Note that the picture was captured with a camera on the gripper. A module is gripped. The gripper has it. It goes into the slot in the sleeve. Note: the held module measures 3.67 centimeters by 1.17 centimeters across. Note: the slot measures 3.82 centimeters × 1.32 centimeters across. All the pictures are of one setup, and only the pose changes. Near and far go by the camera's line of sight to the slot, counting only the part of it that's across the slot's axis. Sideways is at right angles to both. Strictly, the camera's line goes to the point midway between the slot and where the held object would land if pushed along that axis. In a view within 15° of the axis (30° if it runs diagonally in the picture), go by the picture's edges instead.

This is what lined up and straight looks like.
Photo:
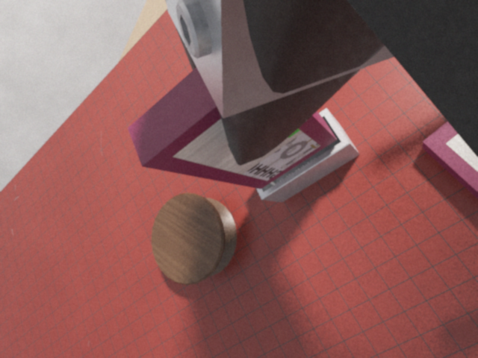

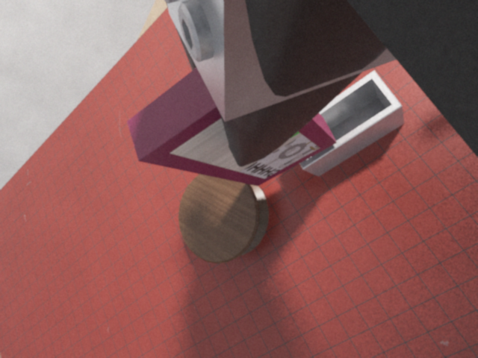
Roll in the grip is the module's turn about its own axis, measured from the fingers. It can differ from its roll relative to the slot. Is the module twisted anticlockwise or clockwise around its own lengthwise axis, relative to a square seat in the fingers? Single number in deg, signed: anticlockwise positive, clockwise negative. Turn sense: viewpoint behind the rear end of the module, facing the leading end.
-4.4

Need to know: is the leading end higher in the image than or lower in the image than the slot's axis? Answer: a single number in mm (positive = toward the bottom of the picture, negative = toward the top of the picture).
+11

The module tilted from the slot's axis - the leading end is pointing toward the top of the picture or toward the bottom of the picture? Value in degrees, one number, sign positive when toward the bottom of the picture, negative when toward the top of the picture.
0.0

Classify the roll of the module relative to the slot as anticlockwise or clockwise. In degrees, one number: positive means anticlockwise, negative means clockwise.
-4.4

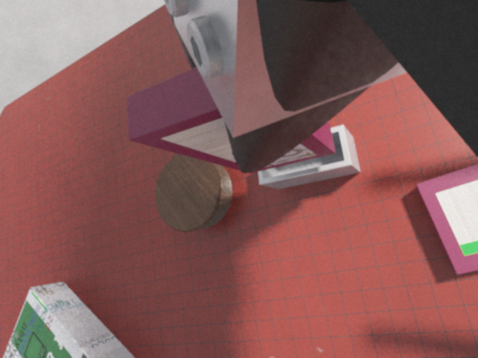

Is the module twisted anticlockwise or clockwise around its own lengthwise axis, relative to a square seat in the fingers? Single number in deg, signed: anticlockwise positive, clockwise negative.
-20.3

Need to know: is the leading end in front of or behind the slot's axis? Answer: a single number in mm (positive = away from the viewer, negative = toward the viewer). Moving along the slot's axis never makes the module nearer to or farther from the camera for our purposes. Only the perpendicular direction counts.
0

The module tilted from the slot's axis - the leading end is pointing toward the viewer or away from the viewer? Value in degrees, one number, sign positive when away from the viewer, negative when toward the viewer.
0.0

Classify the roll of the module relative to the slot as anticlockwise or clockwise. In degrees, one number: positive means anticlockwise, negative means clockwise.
0.0

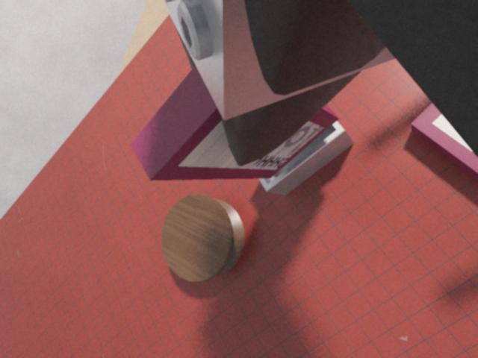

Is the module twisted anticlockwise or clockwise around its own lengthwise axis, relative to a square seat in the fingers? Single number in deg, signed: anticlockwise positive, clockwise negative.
+5.4

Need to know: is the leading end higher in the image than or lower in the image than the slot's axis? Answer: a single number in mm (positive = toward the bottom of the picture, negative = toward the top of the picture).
0

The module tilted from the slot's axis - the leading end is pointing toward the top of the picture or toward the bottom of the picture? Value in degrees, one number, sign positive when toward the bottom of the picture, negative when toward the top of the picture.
-6.9

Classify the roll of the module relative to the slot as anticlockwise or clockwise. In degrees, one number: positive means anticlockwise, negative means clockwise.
+0.3

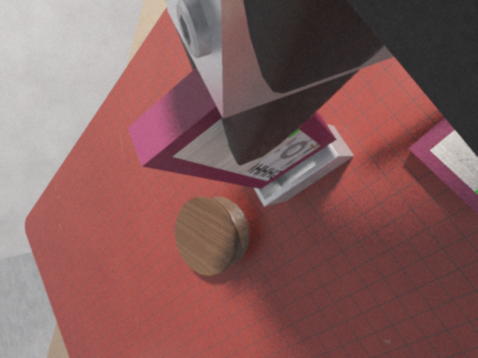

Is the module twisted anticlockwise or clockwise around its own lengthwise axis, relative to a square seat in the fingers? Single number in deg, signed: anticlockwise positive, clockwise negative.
0.0

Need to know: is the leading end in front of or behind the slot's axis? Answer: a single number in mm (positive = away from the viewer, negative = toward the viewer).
-7

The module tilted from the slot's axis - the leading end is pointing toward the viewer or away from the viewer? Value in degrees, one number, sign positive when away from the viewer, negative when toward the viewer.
+5.2

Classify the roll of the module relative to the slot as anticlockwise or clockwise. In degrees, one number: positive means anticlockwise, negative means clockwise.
0.0

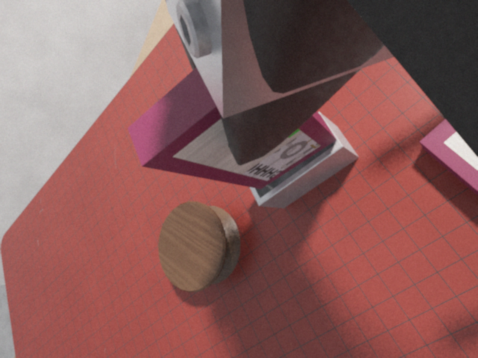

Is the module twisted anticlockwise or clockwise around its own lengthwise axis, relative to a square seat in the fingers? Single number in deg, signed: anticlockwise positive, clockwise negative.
0.0

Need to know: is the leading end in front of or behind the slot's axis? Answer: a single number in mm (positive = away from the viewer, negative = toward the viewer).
-1

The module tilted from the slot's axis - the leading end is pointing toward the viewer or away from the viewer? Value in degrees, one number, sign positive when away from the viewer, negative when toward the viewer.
+4.9

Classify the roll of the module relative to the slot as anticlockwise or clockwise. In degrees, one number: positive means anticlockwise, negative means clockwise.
-1.6
